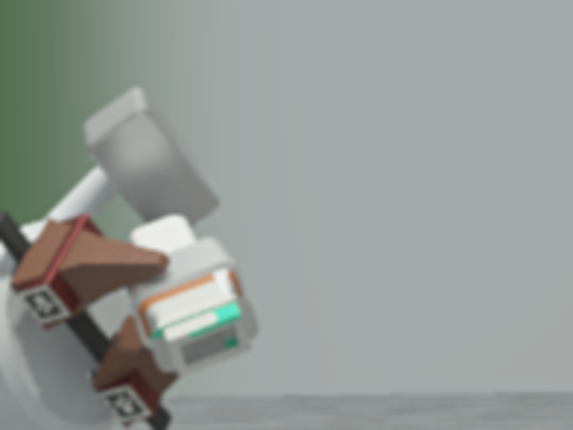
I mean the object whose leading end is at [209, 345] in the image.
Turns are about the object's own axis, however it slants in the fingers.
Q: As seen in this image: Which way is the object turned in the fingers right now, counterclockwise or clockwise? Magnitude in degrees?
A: 18 degrees clockwise
